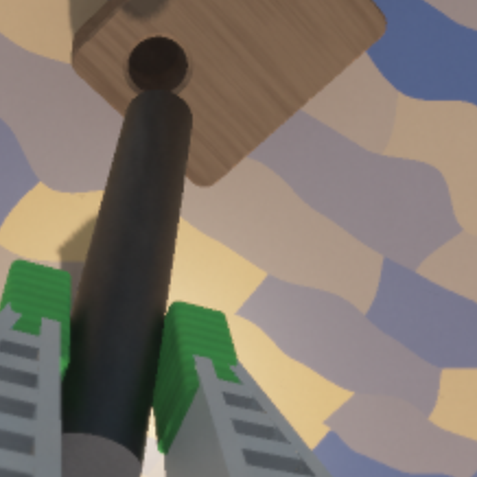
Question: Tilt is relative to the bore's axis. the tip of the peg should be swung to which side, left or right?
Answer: left
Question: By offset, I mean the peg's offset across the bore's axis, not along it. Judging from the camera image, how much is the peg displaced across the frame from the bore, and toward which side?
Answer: 3.5 mm toward the left
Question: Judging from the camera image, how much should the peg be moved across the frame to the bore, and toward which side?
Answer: 3.5 mm toward the right
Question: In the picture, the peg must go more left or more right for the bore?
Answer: More right
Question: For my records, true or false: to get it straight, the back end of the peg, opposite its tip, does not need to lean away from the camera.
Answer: True
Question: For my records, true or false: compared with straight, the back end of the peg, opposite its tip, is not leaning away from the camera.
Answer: False
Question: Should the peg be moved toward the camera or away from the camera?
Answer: toward the camera
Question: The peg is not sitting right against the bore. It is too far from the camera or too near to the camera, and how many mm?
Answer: Too far from the camera, by 4.5 mm.
